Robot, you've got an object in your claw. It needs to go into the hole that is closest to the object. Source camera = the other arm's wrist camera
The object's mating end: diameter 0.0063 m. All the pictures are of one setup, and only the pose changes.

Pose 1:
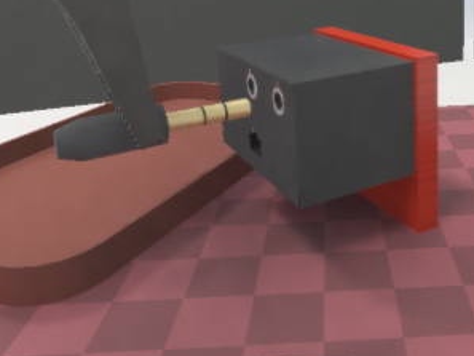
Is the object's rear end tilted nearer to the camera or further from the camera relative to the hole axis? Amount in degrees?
0 degrees
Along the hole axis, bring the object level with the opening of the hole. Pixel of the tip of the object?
(278, 101)
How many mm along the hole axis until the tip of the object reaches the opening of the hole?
11.2 mm

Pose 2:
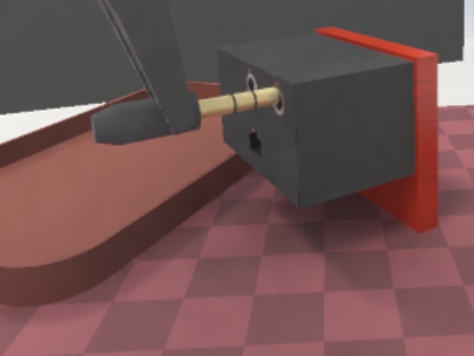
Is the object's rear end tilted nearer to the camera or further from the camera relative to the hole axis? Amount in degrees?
Further, 2 degrees
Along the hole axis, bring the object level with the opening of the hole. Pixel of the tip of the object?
(277, 95)
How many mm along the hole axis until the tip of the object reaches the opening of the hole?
0.2 mm
